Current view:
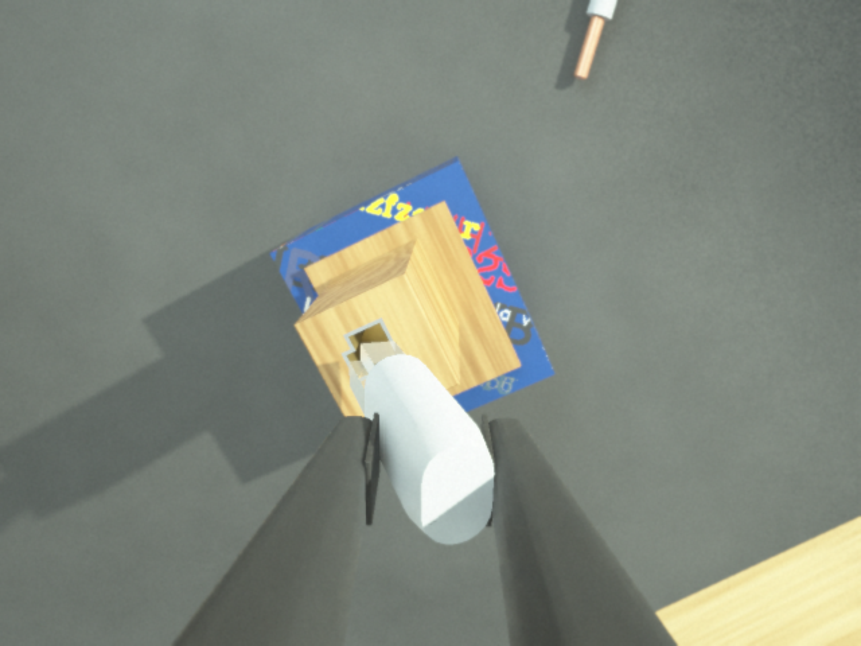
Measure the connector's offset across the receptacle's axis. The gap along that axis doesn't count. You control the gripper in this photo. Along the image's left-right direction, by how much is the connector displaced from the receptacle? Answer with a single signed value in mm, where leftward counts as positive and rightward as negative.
-0.9 mm

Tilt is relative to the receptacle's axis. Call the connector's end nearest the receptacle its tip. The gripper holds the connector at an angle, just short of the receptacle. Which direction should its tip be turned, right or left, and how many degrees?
Right, 19 degrees

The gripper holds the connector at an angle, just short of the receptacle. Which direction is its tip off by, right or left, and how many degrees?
Left, 19 degrees

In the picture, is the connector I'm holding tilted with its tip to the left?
Yes

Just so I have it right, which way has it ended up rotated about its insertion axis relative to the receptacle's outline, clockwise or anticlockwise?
Clockwise

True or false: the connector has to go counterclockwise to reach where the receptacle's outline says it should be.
True.

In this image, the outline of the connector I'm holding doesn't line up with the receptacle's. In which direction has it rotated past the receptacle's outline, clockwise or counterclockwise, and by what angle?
Clockwise, 26°.
